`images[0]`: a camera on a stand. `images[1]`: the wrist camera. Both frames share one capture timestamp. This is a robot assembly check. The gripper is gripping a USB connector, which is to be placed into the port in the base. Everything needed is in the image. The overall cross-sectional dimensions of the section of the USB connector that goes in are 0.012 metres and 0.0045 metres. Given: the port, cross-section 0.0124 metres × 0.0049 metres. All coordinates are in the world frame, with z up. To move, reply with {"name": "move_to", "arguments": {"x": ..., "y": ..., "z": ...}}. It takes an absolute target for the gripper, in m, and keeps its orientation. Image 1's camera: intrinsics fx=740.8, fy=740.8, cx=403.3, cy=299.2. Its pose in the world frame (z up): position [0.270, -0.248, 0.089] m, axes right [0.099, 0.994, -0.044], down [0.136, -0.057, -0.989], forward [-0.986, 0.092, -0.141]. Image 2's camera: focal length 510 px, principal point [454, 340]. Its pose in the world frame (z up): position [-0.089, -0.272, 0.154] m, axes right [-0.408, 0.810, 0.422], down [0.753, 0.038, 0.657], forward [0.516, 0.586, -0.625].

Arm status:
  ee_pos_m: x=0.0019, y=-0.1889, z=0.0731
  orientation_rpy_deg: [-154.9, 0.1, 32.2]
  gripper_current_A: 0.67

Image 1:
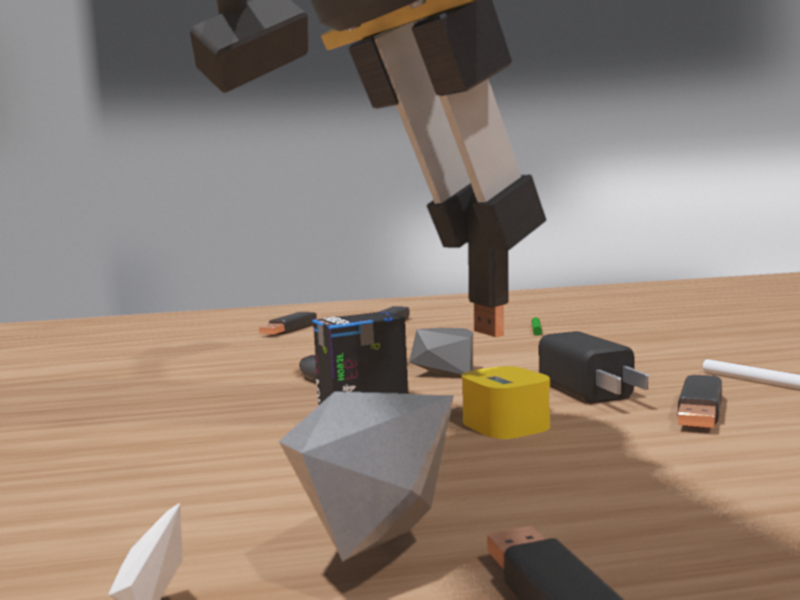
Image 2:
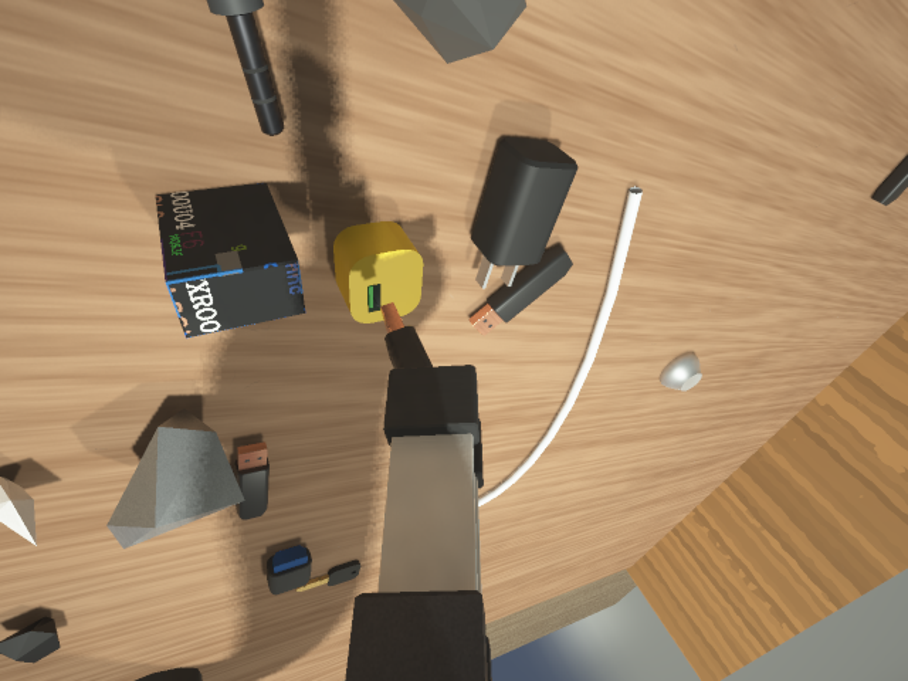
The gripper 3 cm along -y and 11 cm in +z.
{"name": "move_to", "arguments": {"x": 0.0019, "y": -0.2189, "z": 0.1831}}
